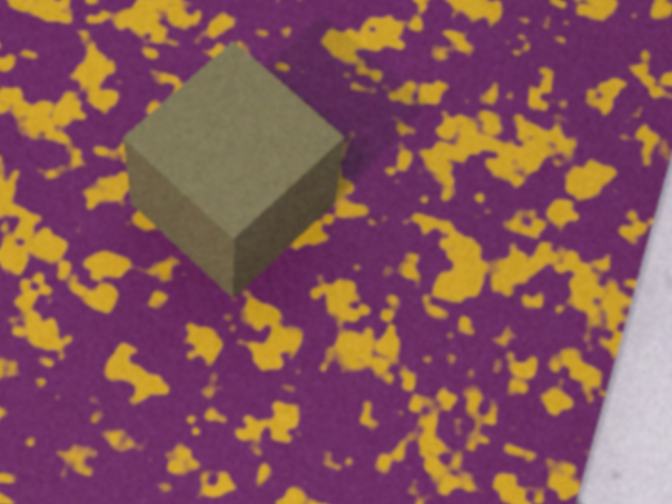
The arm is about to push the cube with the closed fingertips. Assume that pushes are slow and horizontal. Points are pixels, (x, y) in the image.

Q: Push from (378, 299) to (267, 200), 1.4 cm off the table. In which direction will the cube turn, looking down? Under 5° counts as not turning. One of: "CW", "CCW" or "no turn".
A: no turn
